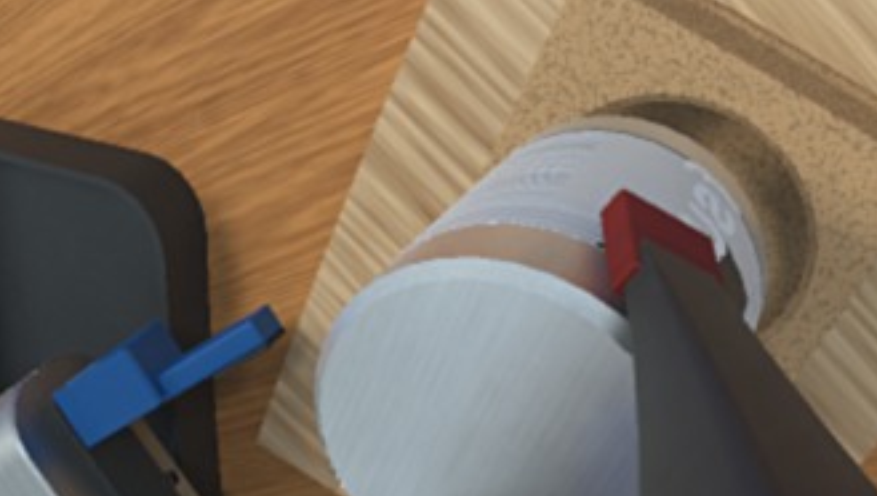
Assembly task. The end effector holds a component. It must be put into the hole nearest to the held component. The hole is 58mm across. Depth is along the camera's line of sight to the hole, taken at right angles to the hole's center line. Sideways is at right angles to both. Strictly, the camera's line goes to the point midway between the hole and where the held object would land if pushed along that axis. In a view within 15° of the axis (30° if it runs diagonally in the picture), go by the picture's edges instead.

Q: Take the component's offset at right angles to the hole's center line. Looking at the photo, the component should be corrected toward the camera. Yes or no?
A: No
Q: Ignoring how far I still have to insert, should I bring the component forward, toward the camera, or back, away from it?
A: I should bring it back.
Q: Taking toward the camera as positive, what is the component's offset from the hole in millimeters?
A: 1 mm
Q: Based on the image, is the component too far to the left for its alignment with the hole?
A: Yes
